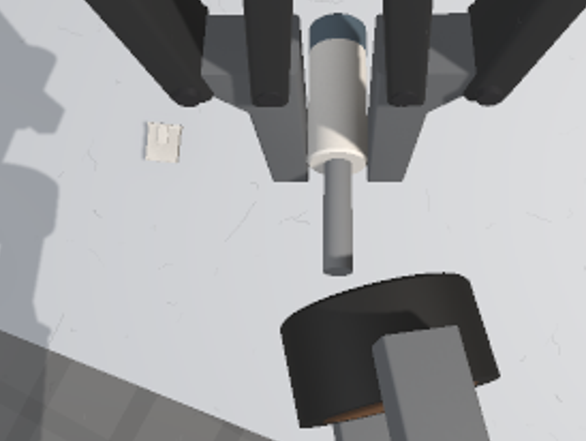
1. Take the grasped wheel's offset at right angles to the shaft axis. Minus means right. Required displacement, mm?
7.6 mm
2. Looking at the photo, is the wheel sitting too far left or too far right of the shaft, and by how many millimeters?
Too far right, 7.6 mm
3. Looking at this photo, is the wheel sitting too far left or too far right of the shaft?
It's sitting too far right.
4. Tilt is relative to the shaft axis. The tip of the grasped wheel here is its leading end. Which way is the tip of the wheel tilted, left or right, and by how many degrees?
Left, 13 degrees
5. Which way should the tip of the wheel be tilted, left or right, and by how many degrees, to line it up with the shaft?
Right, 13 degrees
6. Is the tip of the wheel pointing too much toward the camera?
Yes
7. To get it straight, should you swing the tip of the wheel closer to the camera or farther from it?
farther
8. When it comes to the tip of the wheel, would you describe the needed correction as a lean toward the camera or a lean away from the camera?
Away
